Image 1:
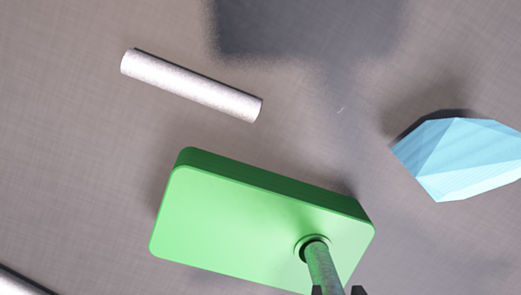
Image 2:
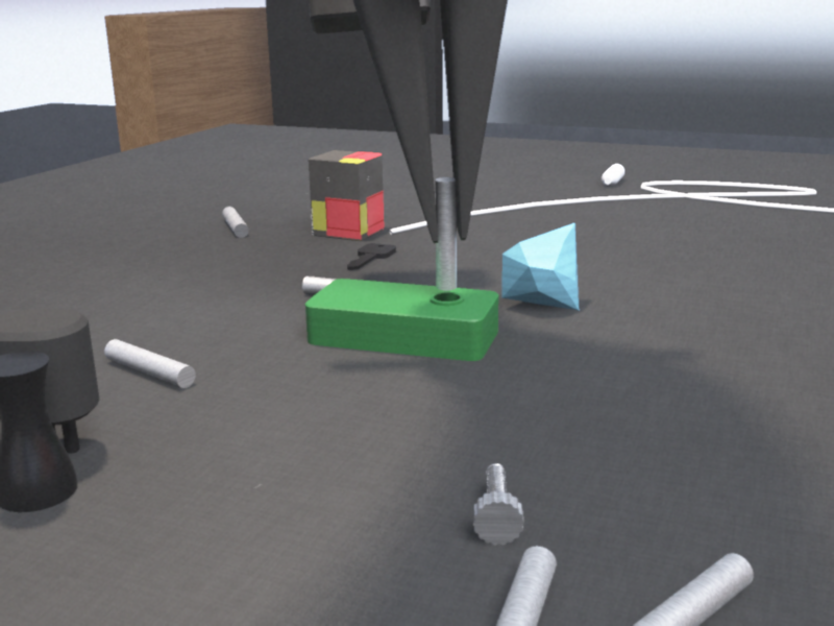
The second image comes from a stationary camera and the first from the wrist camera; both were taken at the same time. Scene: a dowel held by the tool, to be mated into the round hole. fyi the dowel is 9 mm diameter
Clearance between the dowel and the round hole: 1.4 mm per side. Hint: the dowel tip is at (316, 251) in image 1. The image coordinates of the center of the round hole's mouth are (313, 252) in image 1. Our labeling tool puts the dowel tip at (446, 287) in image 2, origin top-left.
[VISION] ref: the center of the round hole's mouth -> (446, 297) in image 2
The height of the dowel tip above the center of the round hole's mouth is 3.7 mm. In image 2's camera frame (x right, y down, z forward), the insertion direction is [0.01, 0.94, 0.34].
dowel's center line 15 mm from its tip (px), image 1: (325, 281)
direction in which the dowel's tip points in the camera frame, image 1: [-0.06, -0.37, 0.93]
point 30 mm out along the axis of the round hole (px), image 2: (446, 231)
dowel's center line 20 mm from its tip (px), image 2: (446, 243)
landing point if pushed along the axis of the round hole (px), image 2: (446, 295)
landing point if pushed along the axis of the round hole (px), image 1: (314, 245)

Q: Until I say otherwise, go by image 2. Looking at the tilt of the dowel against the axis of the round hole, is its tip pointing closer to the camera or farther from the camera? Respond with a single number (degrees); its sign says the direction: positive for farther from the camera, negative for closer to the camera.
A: 0

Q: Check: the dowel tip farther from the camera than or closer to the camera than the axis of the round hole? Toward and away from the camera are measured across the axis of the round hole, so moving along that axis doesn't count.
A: farther

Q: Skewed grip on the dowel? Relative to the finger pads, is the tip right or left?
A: left
